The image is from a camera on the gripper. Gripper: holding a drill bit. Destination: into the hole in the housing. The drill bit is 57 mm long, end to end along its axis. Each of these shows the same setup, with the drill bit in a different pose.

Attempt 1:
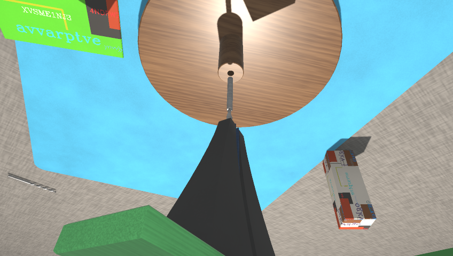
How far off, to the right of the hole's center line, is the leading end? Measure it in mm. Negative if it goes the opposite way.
-0.2
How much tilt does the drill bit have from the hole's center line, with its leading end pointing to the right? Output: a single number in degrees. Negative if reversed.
0.0
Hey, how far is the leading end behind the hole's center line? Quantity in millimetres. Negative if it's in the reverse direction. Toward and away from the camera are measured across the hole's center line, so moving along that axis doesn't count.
-3.3
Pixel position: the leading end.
(230, 78)
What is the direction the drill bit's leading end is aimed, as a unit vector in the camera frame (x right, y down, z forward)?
[0.02, -0.74, 0.67]

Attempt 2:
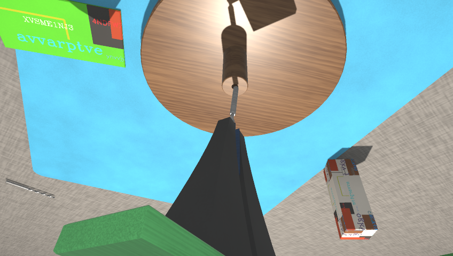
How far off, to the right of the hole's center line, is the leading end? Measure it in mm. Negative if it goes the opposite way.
0.7
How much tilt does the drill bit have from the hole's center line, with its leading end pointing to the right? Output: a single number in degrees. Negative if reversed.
4.0
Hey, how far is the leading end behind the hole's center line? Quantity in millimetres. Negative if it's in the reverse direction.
-1.1
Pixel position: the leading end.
(236, 88)
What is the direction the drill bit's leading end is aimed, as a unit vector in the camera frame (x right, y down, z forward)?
[0.09, -0.64, 0.76]

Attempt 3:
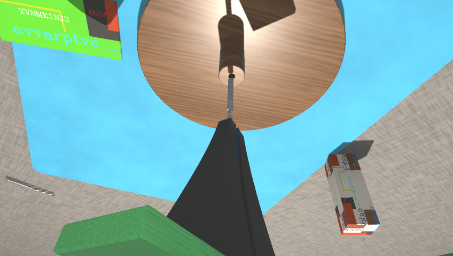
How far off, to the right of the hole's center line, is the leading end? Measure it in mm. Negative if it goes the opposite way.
-0.5
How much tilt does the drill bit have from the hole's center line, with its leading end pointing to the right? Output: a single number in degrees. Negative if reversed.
0.2
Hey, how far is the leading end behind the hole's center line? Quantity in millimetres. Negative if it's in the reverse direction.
-1.3
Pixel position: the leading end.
(230, 79)
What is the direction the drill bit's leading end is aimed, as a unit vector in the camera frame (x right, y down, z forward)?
[0.03, -0.73, 0.68]

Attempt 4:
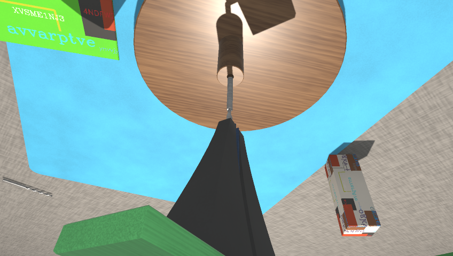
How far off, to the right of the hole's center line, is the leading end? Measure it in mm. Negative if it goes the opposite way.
0.0
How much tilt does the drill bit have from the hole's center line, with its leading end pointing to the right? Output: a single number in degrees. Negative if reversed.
0.0
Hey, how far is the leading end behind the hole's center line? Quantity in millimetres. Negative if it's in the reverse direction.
0.0
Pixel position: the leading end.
(230, 78)
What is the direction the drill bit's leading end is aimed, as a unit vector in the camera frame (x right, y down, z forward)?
[0.02, -0.74, 0.67]

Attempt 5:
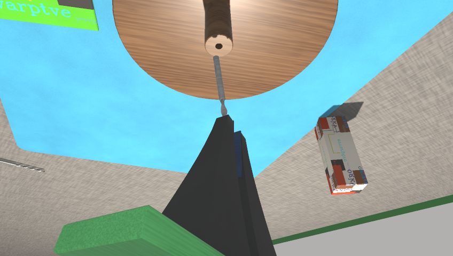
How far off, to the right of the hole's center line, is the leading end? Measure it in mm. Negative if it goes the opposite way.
-1.8
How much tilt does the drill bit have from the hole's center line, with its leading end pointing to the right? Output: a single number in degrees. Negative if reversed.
-5.7
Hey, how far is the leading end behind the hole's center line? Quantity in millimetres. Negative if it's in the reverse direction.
-2.2
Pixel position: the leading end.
(215, 56)
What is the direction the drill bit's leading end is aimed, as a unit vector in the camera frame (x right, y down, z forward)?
[-0.14, -0.92, 0.37]

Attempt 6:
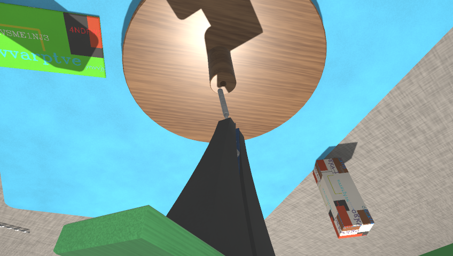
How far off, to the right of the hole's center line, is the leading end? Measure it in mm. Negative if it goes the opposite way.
-2.4
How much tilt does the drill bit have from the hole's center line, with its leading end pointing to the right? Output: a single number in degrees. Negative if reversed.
-3.6
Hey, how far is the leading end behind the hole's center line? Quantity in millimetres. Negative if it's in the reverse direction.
2.4
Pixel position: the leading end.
(220, 90)
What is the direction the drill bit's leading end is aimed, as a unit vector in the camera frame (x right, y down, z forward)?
[-0.15, -0.60, 0.79]

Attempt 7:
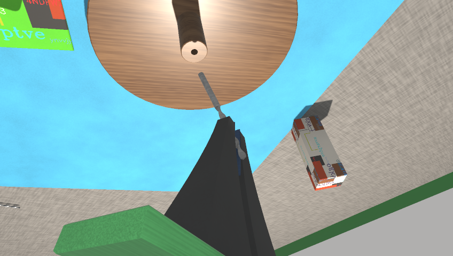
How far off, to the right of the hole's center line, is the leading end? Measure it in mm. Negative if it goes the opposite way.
1.4
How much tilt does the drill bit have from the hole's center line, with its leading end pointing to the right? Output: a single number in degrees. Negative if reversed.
-12.4
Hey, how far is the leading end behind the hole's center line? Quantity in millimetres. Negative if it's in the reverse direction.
1.0
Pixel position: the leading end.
(200, 73)
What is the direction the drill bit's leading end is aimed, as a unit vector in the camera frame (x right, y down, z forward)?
[-0.39, -0.75, 0.53]

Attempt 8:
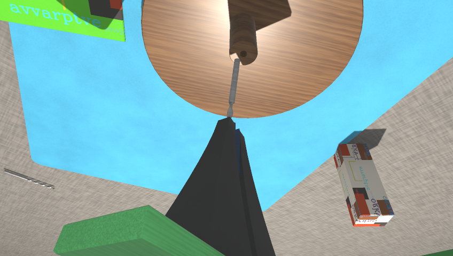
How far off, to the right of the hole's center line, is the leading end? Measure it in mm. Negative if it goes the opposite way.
-3.4
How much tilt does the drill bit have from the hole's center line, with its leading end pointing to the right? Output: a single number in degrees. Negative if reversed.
7.2
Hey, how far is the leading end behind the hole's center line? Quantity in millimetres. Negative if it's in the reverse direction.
-1.7
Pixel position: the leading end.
(237, 59)
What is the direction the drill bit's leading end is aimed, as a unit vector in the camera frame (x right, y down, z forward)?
[0.13, -0.92, 0.36]
